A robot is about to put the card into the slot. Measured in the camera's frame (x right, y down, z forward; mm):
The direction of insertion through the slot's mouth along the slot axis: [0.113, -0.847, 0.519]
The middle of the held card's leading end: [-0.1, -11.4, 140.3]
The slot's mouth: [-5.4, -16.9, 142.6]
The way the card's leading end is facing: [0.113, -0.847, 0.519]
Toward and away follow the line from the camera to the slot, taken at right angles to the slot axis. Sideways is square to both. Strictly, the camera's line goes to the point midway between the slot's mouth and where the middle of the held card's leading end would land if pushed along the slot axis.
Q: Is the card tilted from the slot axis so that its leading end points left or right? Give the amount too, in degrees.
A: 0 degrees
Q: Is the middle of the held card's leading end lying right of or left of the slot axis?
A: Right
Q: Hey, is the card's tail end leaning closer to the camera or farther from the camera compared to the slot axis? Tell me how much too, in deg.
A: 0 degrees
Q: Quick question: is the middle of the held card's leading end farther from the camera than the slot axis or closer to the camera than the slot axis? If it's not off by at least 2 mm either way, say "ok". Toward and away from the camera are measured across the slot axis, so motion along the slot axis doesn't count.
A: ok
